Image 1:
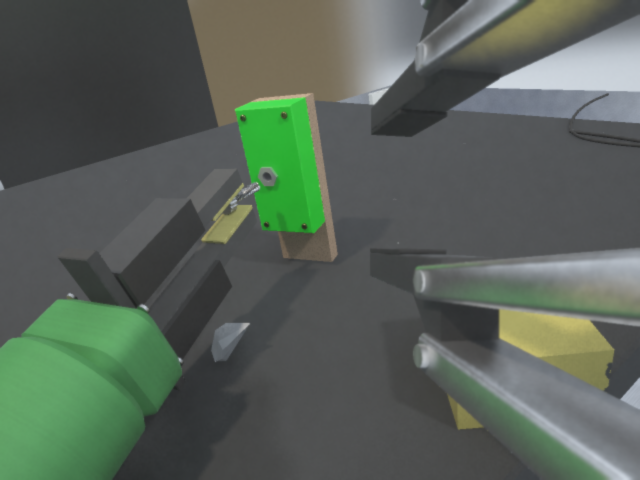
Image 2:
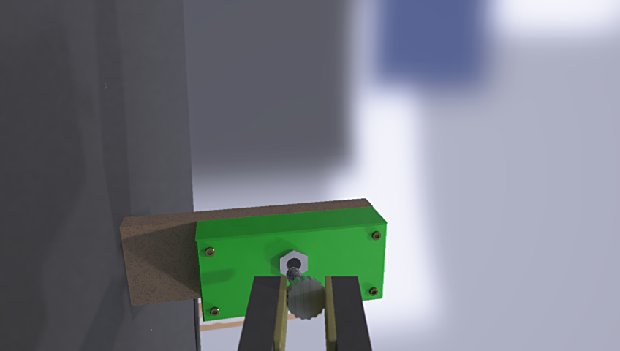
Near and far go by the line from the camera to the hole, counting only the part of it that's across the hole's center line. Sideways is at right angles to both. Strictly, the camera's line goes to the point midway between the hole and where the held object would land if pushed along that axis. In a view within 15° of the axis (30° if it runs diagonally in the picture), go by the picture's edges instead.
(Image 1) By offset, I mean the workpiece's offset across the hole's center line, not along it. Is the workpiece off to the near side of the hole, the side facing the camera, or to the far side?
far
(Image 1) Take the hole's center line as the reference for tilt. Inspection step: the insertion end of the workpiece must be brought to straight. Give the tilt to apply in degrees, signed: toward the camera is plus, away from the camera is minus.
-11.2°
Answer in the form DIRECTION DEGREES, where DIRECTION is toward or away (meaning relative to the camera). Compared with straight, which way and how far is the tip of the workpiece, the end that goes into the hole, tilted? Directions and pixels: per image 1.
toward 11.2
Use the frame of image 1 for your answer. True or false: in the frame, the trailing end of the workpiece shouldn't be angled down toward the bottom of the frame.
False
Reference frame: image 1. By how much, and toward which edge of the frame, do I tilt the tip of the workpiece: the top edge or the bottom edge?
6.9° toward the top edge
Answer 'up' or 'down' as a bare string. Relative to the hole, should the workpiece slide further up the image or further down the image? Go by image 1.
up
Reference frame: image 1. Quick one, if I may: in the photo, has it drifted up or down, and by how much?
Down, 0.9 mm
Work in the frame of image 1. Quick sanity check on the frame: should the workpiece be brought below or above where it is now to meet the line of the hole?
Above
